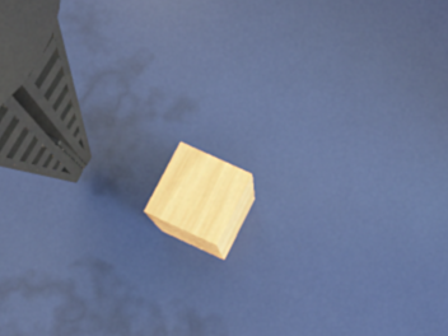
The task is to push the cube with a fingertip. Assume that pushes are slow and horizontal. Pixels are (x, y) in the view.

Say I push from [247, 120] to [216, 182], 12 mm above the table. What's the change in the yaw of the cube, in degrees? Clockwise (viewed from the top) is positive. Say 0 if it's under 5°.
0
